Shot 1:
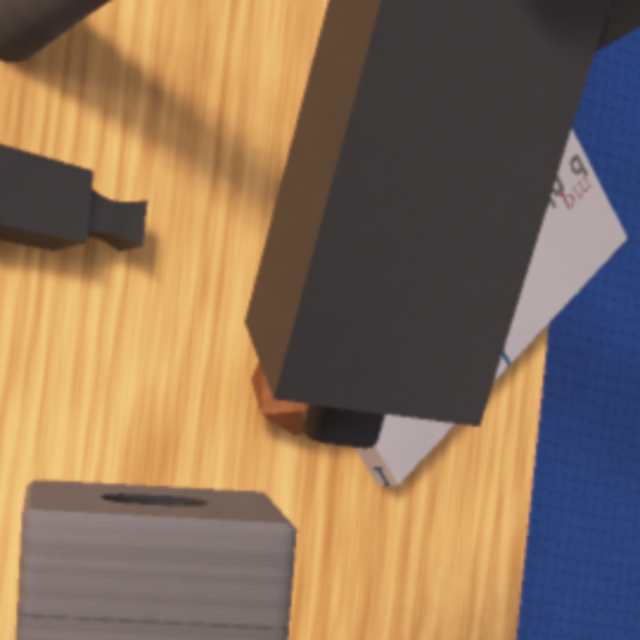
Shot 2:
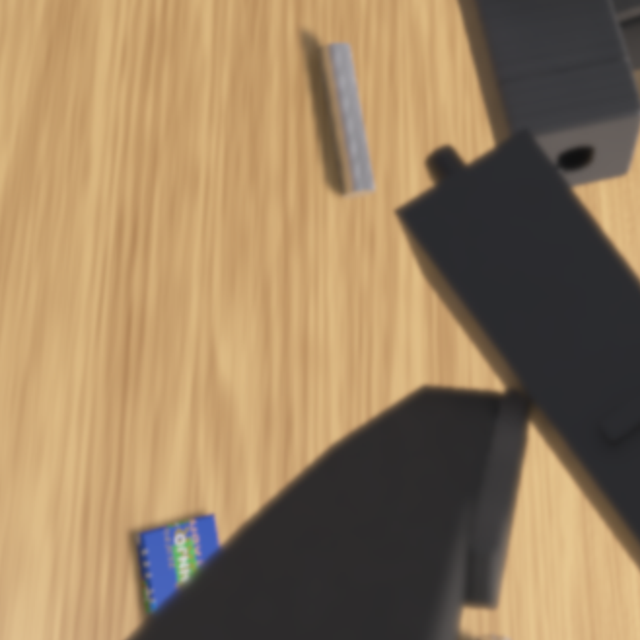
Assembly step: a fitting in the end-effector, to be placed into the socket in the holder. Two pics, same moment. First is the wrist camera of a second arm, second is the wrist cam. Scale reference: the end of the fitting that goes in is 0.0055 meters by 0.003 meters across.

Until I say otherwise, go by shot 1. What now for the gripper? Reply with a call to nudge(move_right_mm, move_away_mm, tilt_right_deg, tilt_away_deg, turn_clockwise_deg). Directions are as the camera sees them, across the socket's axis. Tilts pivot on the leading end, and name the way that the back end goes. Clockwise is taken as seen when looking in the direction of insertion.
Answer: nudge(-11.7, -15.6, -9, 19, 5)
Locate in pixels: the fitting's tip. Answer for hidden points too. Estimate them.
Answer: (338, 436)
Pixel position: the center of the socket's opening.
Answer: (154, 499)
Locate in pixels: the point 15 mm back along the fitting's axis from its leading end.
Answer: (395, 235)
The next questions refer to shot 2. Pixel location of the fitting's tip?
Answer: (440, 162)
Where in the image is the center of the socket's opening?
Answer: (574, 159)
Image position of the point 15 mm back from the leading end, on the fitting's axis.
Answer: (536, 290)
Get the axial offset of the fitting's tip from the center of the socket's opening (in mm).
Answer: 3
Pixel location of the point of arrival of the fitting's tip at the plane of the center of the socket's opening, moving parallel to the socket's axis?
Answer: (432, 130)
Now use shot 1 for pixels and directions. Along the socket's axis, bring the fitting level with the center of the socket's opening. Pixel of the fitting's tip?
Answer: (335, 480)
